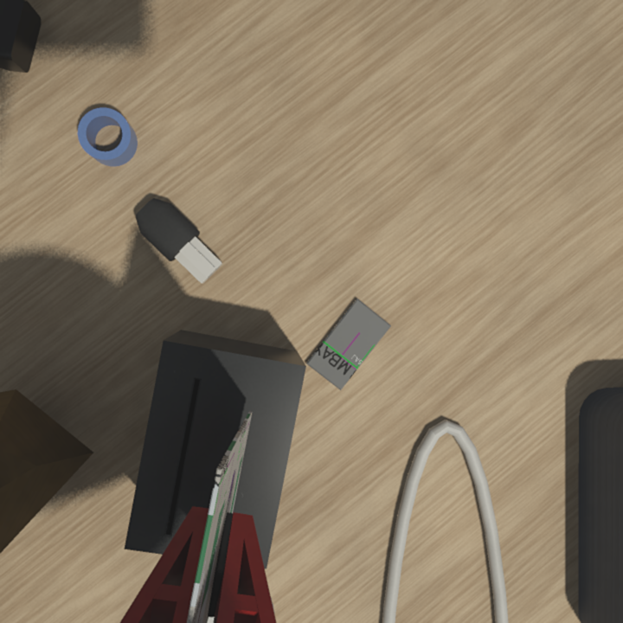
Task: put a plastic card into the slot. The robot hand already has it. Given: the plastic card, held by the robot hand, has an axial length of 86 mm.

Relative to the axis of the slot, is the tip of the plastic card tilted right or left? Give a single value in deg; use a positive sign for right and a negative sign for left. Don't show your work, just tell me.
5
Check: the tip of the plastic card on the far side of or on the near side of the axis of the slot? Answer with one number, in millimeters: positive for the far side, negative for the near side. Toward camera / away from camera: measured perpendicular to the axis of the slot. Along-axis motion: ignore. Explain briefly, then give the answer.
Tip at [235, 492], slot at [182, 457]
Gap along the axis ≈ 9.7 mm
Pushed straight in, it lands at [236, 482]
Its miss has a component of 12.1 px to the far side
Scale that way ≈ 2.88 px/mm
Offset = 12.1 / 2.88 = 4.2 mm
So: 4.2
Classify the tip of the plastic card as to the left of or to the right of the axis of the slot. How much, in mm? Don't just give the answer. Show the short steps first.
Tip at [235, 492], slot at [182, 457]
Gap along the axis ≈ 9.7 mm
Pushed straight in, it lands at [236, 482]
Its miss has a component of 58.1 px right
Scale that way ≈ 2.92 px/mm
Offset = 58.1 / 2.92 = 19.9 mm
So: 19.9 mm right
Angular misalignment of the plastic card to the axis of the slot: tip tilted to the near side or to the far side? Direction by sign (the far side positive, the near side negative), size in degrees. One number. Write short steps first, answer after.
Tip at [235, 492]
50 mm back along its center line: [215, 549]
If it were straight, that would be at [226, 573]
The difference has a component of 20.5 px to the near side
At about 4.17 px/mm, that's 20.5 / 4.17 = 4.9 mm
Its tail end leans asin(4.9 / 50) = 6° that way, so its tip points to the far side
So: 6
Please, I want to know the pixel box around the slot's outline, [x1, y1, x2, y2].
[165, 381, 199, 533]
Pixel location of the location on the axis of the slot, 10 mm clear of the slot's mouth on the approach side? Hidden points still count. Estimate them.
[178, 467]
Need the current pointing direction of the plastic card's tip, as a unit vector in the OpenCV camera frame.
[-0.05, 0.06, 1.00]
